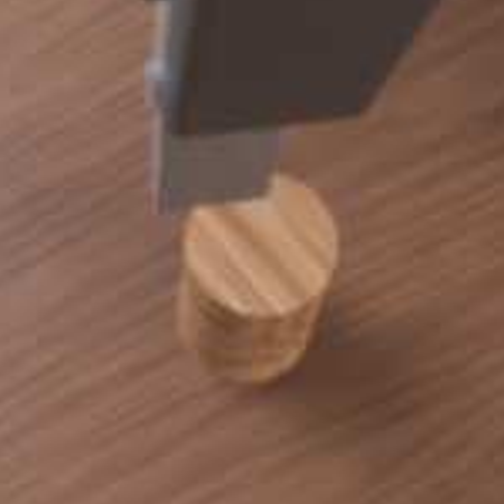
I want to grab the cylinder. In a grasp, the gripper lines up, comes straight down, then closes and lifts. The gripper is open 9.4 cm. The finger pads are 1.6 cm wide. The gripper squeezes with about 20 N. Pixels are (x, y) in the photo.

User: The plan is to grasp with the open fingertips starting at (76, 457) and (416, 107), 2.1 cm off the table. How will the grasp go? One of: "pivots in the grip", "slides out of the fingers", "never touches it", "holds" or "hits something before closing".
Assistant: holds
